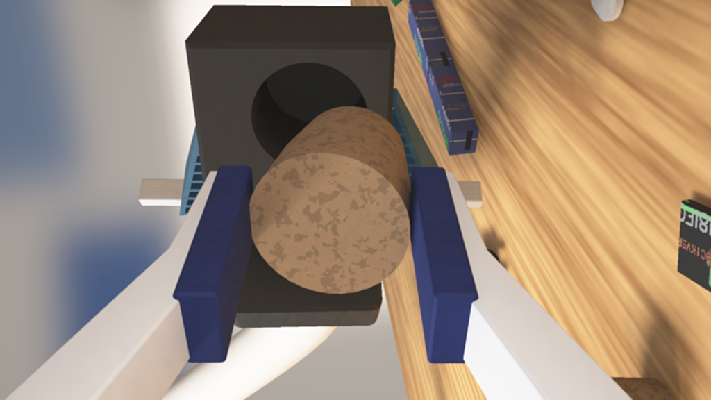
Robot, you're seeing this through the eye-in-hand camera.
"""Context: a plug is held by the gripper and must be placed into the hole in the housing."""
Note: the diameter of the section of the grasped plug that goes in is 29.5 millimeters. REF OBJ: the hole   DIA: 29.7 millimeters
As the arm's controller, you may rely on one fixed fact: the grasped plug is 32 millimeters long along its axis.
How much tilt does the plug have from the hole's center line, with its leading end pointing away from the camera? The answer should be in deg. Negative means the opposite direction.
1

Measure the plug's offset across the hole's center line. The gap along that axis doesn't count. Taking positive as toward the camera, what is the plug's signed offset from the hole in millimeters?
-2 mm

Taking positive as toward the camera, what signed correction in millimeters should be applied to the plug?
+2 mm

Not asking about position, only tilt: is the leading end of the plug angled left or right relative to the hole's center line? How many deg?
right, 8°

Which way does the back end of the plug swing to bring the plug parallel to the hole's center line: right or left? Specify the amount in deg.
right, 8°

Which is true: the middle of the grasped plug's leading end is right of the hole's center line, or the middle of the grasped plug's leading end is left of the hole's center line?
right

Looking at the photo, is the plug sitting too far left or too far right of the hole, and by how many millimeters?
Too far right, 11 mm

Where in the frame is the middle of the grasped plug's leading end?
x=351, y=156

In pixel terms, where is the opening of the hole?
x=309, y=119

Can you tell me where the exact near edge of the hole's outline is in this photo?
x=312, y=62

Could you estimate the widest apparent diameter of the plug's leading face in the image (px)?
107 px

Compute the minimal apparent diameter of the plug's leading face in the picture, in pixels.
95 px

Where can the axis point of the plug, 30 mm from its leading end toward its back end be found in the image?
x=329, y=222

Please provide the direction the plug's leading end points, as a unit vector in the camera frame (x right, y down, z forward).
[0.14, -0.48, 0.86]

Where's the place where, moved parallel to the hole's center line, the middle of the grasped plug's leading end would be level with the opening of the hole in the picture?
x=351, y=130

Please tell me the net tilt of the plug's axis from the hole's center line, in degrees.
8°
